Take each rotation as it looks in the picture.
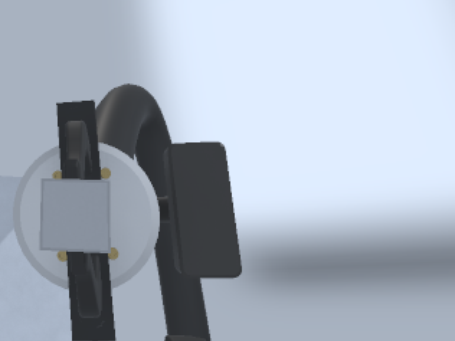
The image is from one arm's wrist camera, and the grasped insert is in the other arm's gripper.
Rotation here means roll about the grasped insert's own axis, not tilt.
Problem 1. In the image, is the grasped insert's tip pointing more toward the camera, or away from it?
Toward
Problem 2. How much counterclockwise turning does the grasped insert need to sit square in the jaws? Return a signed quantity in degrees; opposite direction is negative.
4.7
